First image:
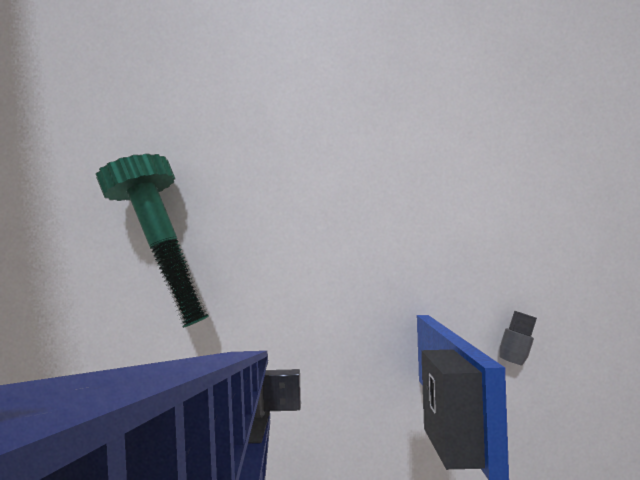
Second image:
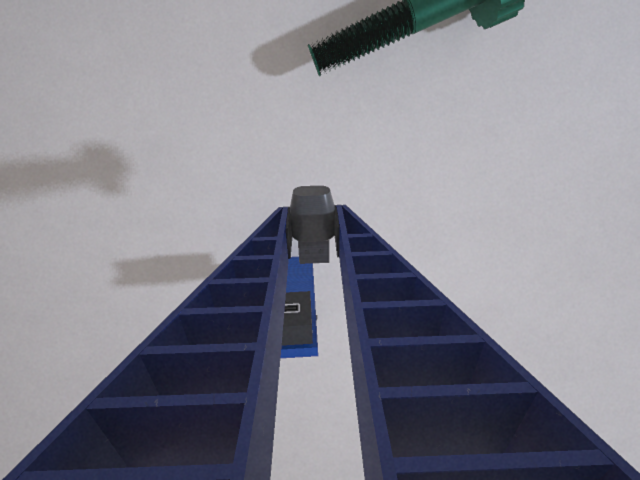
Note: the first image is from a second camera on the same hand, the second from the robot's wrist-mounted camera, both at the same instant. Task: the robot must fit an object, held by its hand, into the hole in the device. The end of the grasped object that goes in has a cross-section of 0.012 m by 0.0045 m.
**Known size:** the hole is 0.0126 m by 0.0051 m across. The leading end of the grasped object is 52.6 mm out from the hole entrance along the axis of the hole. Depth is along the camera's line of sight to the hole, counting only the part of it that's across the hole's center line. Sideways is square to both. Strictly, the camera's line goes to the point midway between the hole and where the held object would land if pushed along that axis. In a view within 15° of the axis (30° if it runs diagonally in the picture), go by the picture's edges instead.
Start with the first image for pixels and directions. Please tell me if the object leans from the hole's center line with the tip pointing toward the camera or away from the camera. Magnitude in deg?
0°
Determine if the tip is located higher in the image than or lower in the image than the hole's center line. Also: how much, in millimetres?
Higher, 3 mm
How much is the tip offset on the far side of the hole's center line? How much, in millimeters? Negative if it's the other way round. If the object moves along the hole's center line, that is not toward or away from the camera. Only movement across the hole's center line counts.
-32
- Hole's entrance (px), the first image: (432, 393)
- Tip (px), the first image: (300, 389)
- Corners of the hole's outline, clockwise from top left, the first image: (429, 375), (433, 380), (434, 411), (430, 405)
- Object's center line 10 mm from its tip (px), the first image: (270, 390)
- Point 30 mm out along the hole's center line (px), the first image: (360, 395)
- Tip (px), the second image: (314, 260)
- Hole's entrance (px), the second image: (287, 308)
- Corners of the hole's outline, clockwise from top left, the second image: (276, 305), (298, 304), (298, 311), (275, 312)
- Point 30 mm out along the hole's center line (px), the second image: (282, 265)
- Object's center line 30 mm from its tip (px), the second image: (311, 191)
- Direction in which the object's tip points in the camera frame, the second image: [0.03, 0.84, 0.54]
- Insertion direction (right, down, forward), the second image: [0.03, 0.84, 0.54]
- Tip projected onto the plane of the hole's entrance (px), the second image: (318, 348)
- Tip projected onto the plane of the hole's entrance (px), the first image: (459, 384)
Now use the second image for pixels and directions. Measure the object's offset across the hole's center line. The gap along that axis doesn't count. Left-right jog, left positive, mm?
14 mm
